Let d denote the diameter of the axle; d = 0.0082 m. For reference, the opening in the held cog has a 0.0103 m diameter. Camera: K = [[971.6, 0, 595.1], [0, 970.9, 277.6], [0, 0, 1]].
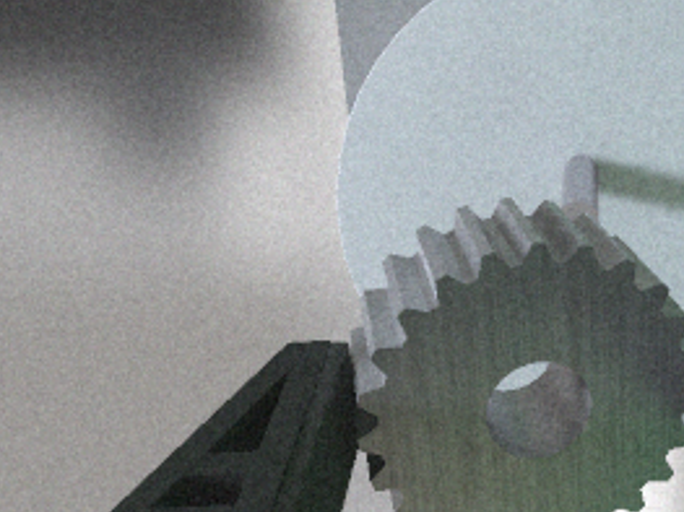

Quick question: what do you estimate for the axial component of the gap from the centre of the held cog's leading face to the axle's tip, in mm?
89.3
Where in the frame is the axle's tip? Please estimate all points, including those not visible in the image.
x=578, y=220
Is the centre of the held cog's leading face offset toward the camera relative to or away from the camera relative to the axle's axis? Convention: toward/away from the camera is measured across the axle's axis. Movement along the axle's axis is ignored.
toward
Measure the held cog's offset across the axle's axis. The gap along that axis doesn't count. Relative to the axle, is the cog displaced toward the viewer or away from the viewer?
Toward the viewer
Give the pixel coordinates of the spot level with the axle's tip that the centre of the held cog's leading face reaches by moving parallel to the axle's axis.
x=548, y=143
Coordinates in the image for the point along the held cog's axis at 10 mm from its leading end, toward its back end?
x=529, y=390
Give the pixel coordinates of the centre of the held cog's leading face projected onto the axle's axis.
x=563, y=472
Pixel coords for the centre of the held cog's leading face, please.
x=508, y=348
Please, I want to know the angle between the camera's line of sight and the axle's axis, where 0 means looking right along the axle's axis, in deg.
19
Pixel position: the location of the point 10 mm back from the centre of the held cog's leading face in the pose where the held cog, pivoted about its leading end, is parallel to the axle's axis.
x=500, y=392
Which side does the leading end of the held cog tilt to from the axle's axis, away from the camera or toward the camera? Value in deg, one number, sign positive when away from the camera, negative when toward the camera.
3
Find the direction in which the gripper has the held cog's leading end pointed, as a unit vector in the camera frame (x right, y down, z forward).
[-0.28, -0.35, 0.89]
